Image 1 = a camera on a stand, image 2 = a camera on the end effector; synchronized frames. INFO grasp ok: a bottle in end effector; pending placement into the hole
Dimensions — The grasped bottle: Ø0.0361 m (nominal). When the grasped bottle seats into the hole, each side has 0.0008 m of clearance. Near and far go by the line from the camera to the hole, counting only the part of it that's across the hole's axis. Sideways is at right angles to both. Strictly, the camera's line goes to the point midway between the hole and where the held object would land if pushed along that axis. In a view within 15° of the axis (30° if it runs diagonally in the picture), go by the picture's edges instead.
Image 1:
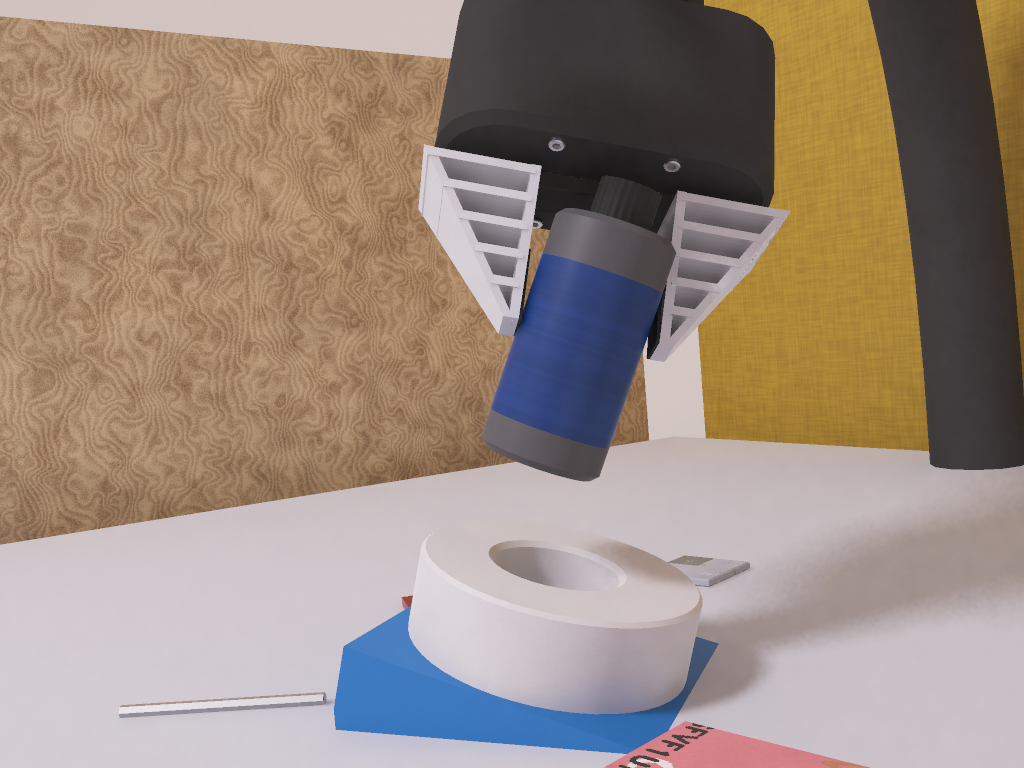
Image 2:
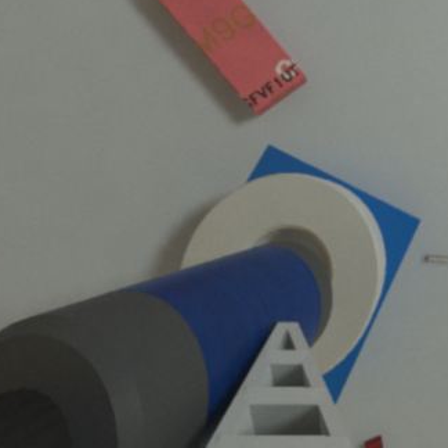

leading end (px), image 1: (538, 462)
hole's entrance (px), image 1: (557, 564)
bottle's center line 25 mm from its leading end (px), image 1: (565, 380)
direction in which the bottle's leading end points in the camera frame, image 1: [-0.32, 0.95, 0.06]
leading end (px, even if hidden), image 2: (283, 296)
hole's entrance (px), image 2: (282, 276)
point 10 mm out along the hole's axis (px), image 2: (272, 281)
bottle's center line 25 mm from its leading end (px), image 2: (233, 326)
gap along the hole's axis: 29 mm
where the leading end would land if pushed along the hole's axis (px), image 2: (308, 279)
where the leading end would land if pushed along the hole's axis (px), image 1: (520, 557)
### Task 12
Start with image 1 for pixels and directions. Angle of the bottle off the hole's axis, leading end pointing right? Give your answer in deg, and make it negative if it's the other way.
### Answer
-8
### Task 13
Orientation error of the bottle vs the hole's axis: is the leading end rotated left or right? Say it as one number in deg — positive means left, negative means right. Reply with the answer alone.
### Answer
8
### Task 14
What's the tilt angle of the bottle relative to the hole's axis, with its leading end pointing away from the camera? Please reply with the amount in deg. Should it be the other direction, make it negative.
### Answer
-6
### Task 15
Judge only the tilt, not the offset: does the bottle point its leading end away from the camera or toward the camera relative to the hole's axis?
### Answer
toward
